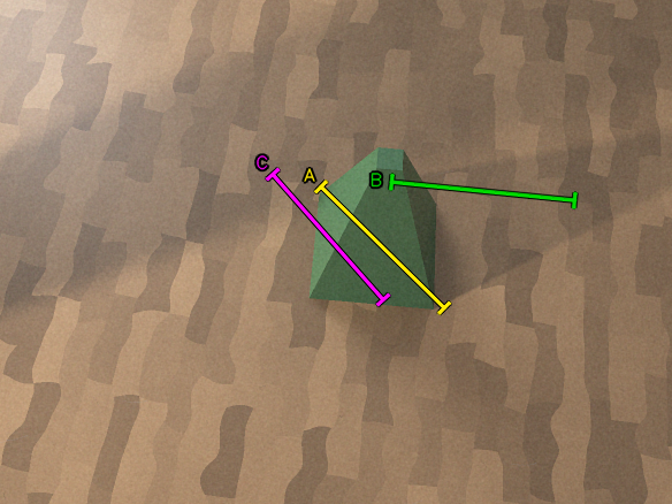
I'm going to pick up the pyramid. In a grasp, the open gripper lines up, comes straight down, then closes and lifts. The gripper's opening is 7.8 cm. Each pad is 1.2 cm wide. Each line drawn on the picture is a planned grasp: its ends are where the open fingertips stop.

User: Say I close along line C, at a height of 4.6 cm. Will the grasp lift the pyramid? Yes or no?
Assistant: No
